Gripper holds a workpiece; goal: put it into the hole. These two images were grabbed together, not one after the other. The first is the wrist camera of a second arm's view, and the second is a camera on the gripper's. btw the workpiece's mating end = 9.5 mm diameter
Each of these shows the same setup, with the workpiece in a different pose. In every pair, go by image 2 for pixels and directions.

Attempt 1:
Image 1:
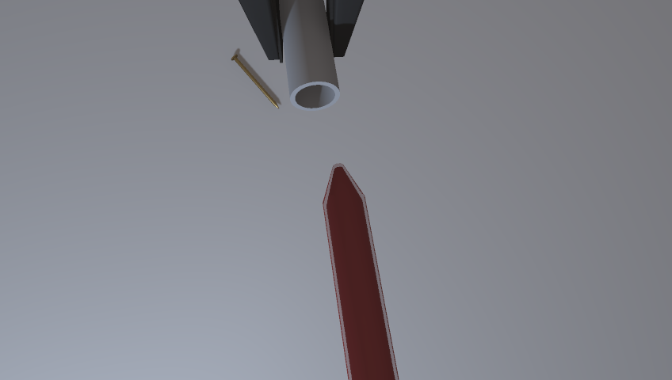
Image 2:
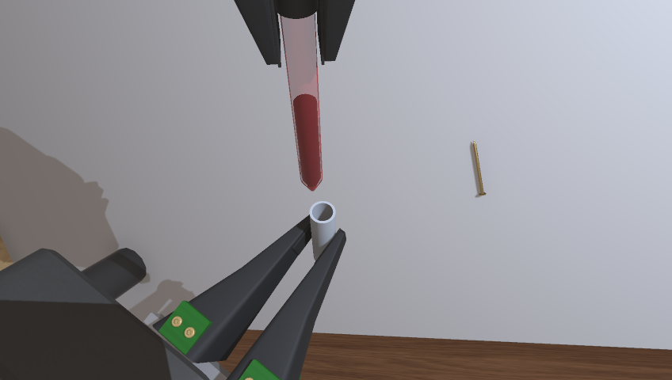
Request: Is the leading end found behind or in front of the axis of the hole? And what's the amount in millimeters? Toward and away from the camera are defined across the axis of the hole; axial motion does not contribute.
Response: 0.7 mm in front
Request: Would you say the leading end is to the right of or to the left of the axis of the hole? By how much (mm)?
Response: 4.0 mm left
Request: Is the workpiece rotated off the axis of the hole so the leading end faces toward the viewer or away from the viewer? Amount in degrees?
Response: 0°

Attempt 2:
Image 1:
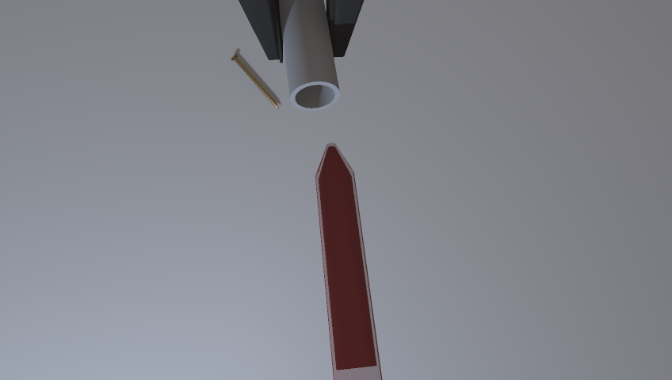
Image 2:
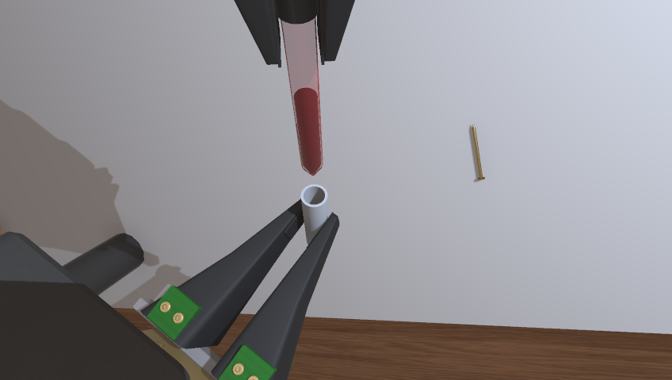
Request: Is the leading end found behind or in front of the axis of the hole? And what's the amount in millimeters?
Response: 4.0 mm behind
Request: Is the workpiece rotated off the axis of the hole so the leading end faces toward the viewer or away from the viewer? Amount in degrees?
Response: 4° away

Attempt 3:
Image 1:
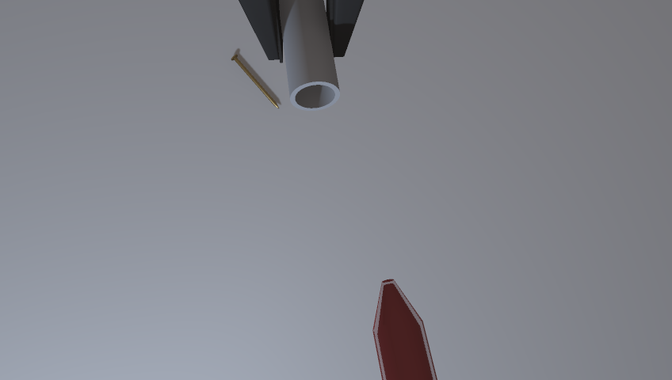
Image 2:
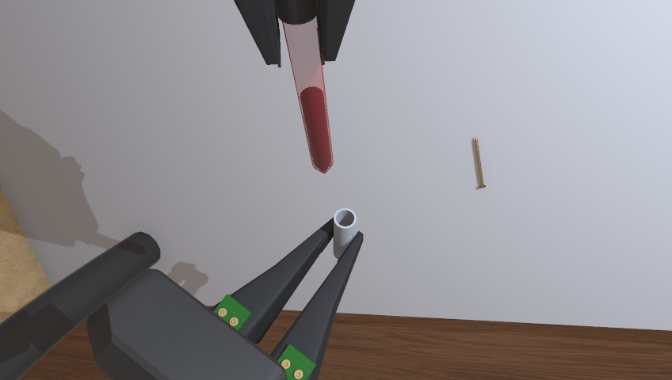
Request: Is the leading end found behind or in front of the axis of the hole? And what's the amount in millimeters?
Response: 1.4 mm in front
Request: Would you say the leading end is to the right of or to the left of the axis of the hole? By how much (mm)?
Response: 11.0 mm left
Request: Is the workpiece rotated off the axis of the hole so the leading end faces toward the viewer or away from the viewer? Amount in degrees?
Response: 4° away

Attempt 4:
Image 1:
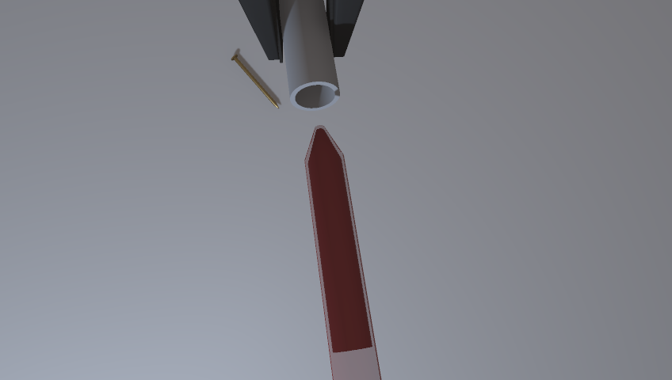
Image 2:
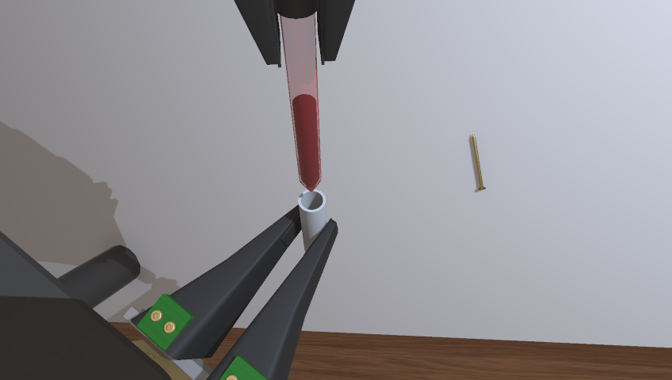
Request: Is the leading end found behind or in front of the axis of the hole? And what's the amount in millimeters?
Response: 0.0 mm
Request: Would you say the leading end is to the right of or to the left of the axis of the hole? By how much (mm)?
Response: 0.0 mm
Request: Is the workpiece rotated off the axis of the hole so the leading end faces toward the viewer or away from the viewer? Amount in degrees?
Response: 0°
